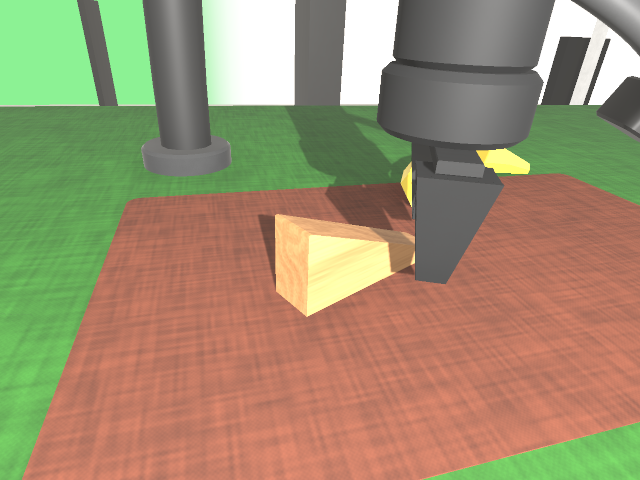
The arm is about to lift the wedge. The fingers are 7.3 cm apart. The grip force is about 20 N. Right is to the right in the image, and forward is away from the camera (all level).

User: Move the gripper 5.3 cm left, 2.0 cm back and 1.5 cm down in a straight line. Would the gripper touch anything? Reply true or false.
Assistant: true
